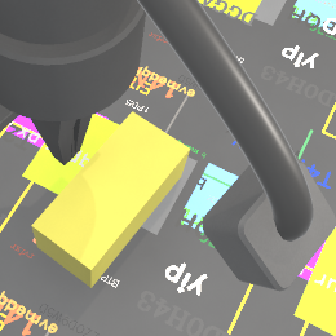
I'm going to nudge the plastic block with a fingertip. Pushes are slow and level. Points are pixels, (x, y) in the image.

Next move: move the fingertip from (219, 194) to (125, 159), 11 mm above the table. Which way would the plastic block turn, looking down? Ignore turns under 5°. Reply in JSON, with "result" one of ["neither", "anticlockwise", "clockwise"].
{"result": "anticlockwise"}
